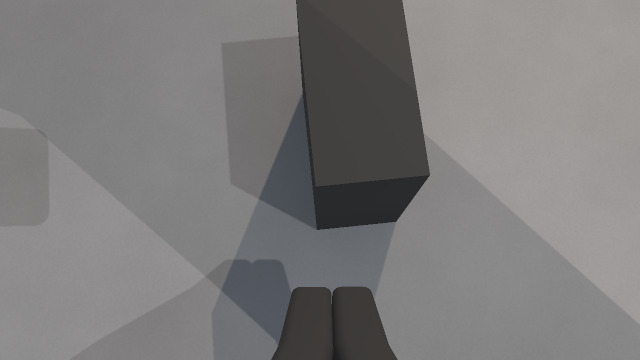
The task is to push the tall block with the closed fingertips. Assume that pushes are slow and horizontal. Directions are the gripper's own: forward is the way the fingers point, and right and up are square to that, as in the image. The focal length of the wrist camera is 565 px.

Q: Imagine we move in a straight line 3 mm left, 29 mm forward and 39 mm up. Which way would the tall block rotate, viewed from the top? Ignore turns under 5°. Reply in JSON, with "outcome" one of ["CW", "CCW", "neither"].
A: {"outcome": "CW"}

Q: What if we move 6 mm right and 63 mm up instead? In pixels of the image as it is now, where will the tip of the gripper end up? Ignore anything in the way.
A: (361, 68)

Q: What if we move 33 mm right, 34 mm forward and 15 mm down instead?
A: (435, 295)

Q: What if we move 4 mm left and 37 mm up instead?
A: (313, 183)

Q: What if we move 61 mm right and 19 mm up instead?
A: (591, 254)

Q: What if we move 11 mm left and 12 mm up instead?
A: (286, 282)
